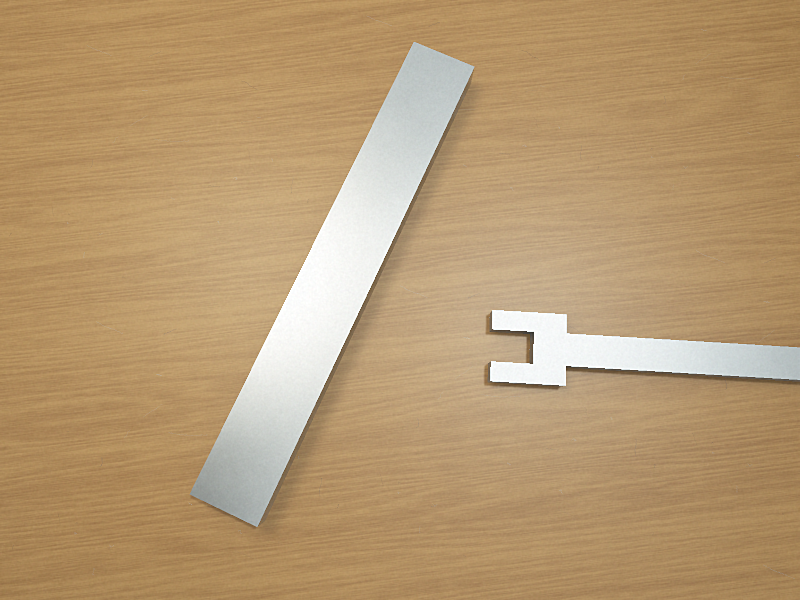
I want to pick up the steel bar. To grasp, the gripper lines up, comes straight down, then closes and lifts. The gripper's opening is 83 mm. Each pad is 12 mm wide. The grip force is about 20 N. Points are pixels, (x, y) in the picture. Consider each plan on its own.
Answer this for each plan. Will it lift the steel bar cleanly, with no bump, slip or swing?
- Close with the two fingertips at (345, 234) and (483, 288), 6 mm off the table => No
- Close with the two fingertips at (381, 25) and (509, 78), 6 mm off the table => No
